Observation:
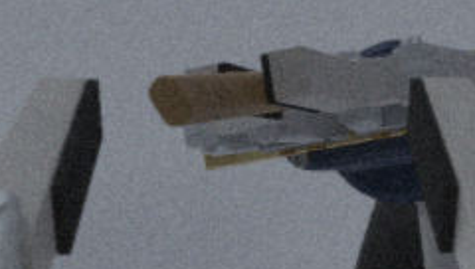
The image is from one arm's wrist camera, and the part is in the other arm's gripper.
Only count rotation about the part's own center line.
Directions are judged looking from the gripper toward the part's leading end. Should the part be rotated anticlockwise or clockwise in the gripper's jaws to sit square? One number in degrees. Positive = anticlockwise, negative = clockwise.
23
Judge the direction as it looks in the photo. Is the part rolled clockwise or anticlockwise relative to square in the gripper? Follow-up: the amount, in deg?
anticlockwise, 23 deg
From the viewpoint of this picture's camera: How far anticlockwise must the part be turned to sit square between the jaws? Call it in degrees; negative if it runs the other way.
-23
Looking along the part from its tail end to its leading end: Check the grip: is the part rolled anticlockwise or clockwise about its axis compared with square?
clockwise
